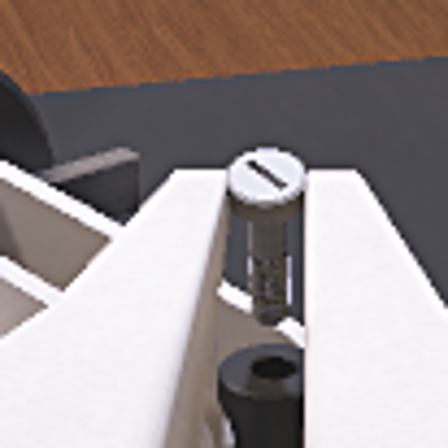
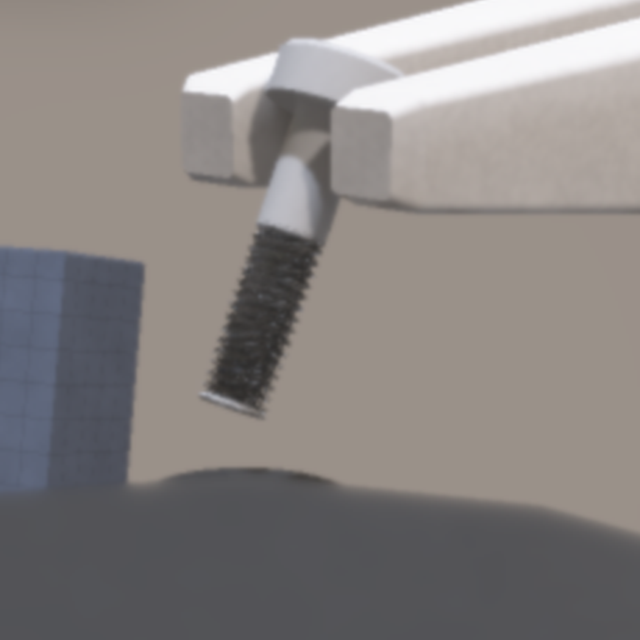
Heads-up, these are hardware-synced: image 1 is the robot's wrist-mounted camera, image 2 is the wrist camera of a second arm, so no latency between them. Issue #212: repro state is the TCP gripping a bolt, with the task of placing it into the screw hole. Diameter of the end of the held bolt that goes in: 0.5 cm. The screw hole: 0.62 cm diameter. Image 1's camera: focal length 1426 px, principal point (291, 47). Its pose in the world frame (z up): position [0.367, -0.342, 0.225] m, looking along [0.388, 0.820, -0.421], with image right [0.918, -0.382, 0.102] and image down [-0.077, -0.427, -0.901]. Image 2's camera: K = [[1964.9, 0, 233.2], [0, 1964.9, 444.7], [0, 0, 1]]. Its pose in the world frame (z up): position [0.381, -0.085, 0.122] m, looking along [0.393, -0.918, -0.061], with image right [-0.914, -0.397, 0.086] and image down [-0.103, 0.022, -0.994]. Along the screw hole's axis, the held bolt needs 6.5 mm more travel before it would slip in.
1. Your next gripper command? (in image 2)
Swing the bolt's rear end 18° to the left and 16° nearer to the camera, pivoting on its tip. Shift the bolt 1 mm to the right and 2 mm further from the camera. Then guide it straight in.
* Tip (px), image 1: (269, 313)
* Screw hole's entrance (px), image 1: (274, 368)
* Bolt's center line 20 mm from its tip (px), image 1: (266, 201)
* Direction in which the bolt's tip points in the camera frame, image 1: [0.01, 0.78, 0.62]
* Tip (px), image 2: (231, 408)
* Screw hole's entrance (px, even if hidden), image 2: (249, 493)
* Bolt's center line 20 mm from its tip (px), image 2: (327, 126)
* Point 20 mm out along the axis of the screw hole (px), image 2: (254, 202)
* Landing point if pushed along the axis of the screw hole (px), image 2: (229, 502)
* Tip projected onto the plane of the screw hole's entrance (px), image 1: (269, 359)
